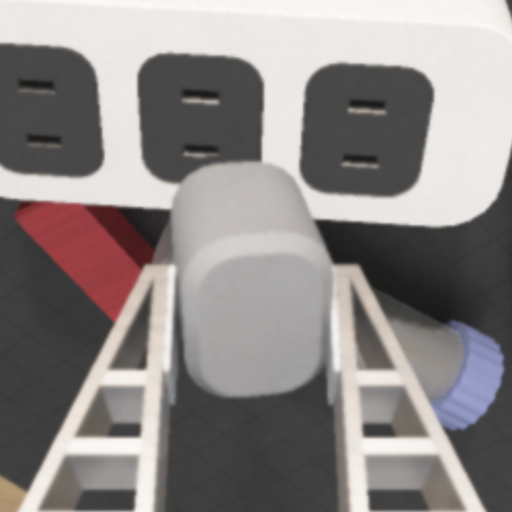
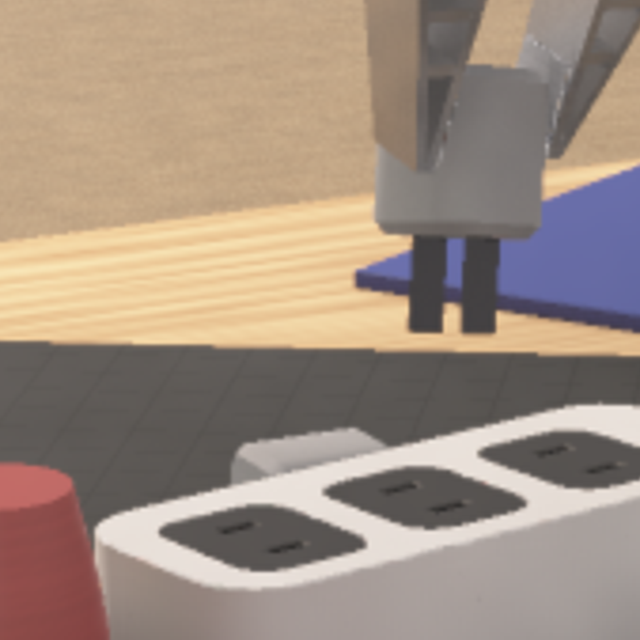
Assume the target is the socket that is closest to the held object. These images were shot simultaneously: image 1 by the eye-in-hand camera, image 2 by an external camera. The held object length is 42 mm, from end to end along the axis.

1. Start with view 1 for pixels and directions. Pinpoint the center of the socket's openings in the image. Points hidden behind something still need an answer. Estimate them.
(200, 124)

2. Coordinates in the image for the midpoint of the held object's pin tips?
(225, 191)

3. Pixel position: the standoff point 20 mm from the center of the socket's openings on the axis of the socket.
(187, 182)

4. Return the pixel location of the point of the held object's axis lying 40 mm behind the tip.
(259, 320)

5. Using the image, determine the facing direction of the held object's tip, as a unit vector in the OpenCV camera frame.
[-0.14, -0.47, 0.87]

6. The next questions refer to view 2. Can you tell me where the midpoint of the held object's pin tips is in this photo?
(450, 334)

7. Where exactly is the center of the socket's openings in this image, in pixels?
(424, 496)

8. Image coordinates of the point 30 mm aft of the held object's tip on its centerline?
(460, 144)

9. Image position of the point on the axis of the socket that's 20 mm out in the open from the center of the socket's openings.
(424, 376)

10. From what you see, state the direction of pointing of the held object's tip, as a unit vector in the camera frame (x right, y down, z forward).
[-0.05, 0.99, 0.12]

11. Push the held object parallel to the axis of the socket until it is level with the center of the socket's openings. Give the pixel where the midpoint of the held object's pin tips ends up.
(450, 484)

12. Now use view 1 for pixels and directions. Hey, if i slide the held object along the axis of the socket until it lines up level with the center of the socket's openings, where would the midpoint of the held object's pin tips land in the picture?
(237, 116)

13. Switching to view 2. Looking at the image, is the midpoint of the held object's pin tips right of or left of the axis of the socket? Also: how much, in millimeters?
Right, 4.2 mm

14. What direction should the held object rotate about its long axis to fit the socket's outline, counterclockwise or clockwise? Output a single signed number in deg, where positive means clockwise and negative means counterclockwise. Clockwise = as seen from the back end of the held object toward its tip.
1

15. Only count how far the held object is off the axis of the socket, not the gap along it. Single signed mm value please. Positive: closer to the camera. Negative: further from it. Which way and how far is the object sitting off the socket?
-6.3

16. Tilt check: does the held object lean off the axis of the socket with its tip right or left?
Left

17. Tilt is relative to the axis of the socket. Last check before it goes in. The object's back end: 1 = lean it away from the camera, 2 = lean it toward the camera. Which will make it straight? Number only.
2

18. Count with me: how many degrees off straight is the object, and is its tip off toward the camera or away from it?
15 degrees, toward the camera.
